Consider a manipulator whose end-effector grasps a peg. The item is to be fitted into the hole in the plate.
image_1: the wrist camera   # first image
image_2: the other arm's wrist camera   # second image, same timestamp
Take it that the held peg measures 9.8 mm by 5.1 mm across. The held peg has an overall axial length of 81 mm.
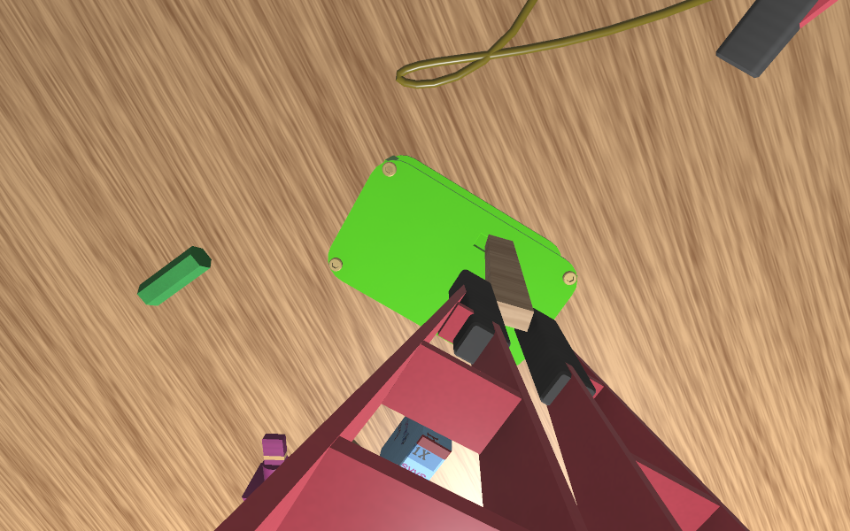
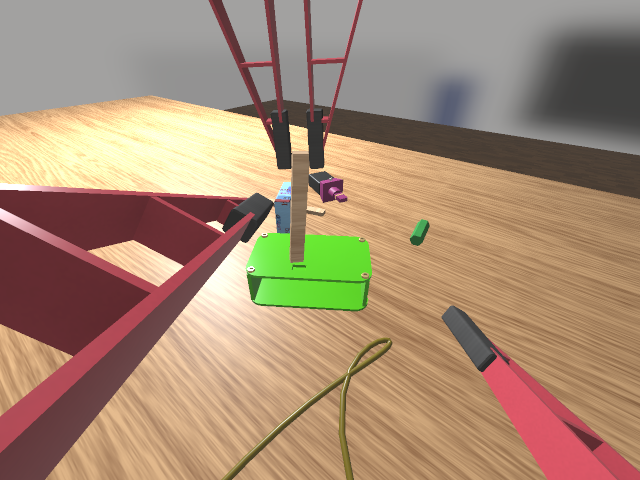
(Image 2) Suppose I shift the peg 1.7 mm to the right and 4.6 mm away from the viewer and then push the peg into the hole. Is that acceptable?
No. Swing the peg's rear end 4.0° to the left, pivoting on its tip. Twist it 16.0° clockwise, as seen from its rear end. Then make that move, and push it straight in.

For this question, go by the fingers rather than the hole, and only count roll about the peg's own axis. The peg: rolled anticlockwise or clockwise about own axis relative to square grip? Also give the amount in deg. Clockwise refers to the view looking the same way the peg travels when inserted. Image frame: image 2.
16.0° anticlockwise

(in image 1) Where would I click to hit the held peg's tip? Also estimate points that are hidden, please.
[498, 243]

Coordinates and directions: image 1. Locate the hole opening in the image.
[487, 245]

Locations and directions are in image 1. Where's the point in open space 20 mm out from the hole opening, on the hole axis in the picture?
[491, 258]

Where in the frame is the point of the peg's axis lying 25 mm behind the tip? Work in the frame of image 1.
[501, 258]

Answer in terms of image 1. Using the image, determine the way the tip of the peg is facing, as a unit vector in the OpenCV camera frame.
[0.12, -0.25, 0.96]

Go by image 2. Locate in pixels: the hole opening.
[299, 267]

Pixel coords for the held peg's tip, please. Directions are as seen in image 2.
[296, 260]

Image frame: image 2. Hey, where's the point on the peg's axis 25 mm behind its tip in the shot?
[297, 232]

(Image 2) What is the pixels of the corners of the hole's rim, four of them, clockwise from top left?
[293, 264], [306, 265], [305, 270], [292, 269]

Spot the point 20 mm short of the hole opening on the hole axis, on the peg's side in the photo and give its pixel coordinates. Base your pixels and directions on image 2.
[298, 246]

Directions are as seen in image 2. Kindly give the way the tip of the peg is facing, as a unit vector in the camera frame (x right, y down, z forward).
[-0.07, 0.81, 0.58]

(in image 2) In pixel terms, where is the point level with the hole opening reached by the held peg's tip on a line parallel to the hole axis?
[297, 271]

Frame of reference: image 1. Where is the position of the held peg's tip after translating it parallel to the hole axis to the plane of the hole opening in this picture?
[496, 237]

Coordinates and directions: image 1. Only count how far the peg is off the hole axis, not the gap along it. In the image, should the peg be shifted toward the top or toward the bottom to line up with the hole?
Toward the bottom
